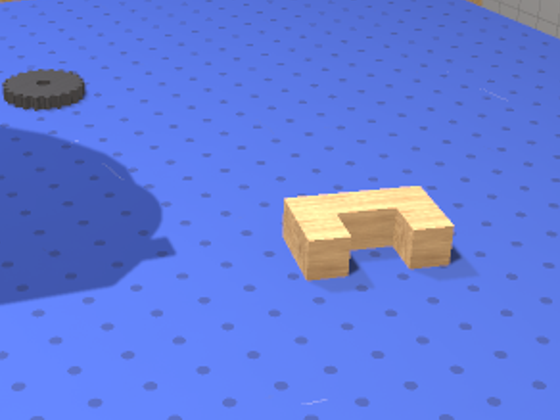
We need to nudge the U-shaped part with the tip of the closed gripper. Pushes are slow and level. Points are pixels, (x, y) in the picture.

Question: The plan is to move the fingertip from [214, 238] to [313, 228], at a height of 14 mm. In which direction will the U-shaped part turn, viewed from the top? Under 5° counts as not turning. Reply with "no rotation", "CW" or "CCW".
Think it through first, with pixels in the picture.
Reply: In the picture, it goes mostly right.
The center of mass is at [363, 228]. Projected to the push's height, it's at [364, 222].
The push's line passes through the center of mass.
Pushing right, through the center of mass, slides it with almost no turn.
Answer: no rotation
